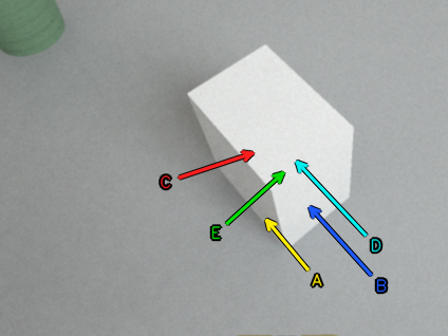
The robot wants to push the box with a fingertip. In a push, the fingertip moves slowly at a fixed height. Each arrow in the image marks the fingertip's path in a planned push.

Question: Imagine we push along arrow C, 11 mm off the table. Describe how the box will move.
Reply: It slides, and turns clockwise by about 30° (seen from above).
